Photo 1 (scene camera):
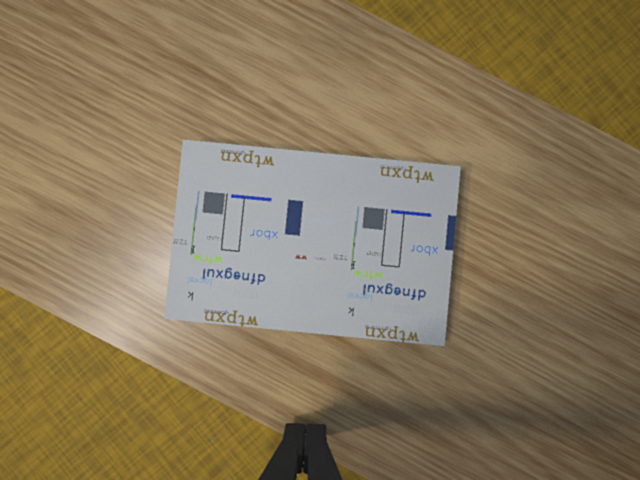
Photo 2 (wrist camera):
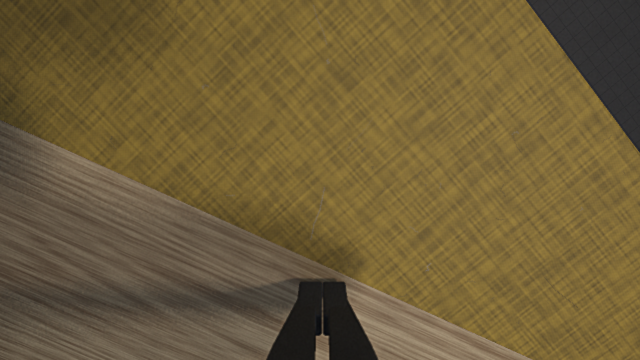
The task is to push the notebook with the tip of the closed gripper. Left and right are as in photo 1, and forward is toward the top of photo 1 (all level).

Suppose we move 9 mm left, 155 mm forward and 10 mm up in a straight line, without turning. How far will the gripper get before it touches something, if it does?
About 43 mm
